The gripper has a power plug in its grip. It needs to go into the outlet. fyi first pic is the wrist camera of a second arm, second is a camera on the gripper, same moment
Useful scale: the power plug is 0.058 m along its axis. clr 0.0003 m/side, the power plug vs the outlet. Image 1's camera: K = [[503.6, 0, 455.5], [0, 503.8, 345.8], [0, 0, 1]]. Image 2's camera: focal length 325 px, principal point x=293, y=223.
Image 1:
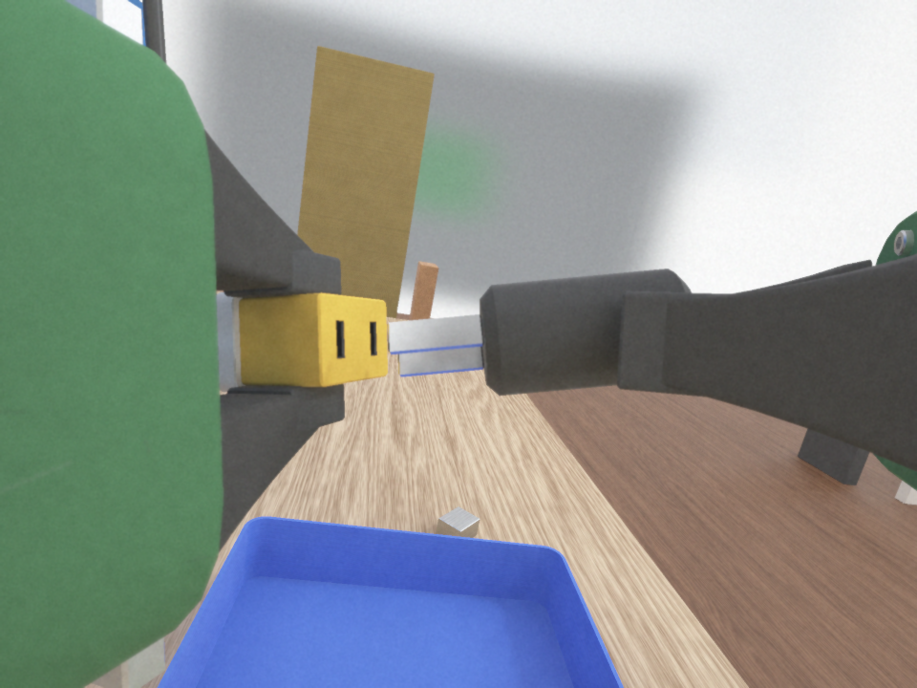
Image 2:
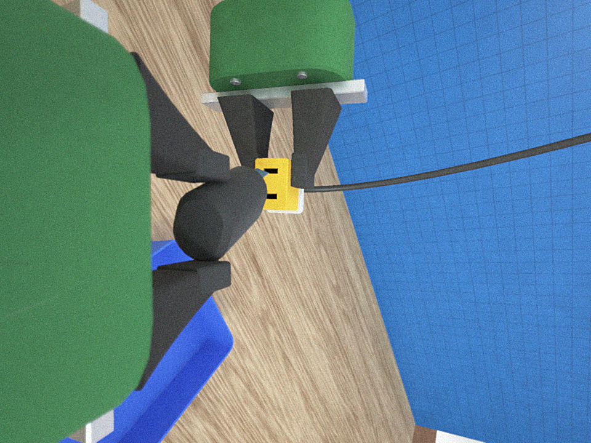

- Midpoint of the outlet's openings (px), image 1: x=357, y=339
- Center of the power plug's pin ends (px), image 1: x=393, y=351
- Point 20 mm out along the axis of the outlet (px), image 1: x=444, y=336
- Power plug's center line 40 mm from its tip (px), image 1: x=585, y=333
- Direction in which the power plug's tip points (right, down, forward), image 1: [-1.00, 0.09, 0.02]
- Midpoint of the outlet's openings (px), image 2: x=270, y=183
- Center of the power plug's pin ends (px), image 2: x=258, y=183
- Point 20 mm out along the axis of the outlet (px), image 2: x=253, y=179
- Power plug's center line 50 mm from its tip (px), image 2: x=210, y=221
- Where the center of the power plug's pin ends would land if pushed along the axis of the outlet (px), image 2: x=265, y=185
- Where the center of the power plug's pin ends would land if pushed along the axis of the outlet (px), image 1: x=360, y=351

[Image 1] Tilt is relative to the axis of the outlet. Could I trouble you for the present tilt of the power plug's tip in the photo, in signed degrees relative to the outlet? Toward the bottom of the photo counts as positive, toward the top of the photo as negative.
+4°

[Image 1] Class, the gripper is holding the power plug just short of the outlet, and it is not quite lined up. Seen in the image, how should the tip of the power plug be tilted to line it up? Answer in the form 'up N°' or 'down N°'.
up 4°

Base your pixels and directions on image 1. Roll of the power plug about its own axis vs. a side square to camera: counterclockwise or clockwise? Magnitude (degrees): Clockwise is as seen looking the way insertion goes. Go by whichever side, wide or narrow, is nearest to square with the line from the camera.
Clockwise, 24 degrees

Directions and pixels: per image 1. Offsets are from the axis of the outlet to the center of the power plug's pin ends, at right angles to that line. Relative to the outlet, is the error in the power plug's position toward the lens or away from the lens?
Away from the lens

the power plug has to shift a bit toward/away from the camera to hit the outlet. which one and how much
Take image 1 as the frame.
toward, 0.8 mm

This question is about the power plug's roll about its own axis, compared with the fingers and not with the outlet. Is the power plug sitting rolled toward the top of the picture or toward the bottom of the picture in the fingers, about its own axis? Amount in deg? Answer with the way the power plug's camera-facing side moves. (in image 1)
Up, 27 degrees

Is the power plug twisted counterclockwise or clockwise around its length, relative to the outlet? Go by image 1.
Clockwise

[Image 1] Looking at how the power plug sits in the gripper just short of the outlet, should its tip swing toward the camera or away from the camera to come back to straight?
Its tip should swing 21° away from the camera.
